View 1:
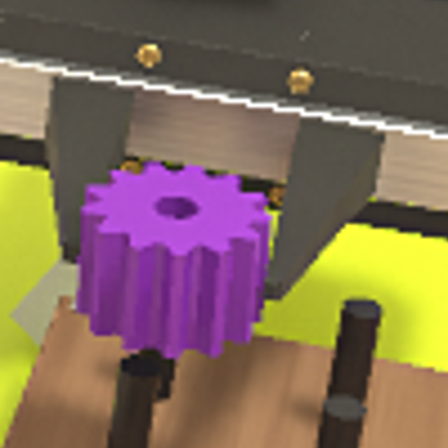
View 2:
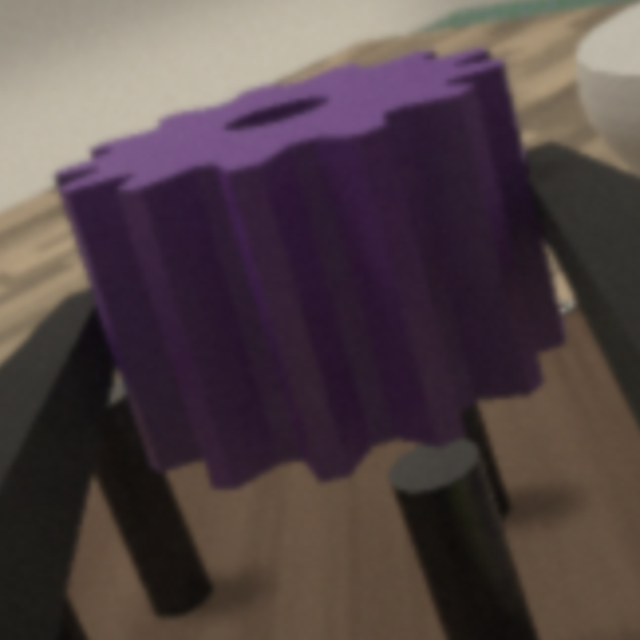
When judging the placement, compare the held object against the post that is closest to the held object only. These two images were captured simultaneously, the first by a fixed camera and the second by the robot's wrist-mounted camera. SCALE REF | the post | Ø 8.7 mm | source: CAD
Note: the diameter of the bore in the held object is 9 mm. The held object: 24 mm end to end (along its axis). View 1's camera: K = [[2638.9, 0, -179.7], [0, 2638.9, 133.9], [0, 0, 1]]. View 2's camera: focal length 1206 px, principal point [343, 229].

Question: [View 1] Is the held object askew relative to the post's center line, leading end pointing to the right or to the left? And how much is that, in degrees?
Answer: 4 degrees right
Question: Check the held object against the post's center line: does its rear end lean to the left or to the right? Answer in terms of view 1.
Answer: left
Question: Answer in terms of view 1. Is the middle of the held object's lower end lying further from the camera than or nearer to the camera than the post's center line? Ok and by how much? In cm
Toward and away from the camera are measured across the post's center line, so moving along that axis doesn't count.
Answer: 0.3 cm further
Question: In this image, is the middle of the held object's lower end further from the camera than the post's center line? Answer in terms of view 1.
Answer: yes
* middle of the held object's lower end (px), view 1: [168, 309]
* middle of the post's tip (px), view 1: [139, 366]
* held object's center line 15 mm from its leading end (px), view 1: [173, 245]
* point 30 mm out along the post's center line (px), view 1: [157, 237]
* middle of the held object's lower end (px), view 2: [350, 375]
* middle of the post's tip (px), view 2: [433, 464]
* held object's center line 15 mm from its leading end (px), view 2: [304, 212]
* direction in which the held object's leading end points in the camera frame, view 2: [0.25, 0.93, 0.26]
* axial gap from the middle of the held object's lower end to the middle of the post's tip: 1.2 cm
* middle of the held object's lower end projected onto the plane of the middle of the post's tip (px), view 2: [393, 496]
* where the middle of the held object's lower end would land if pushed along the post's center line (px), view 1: [161, 361]
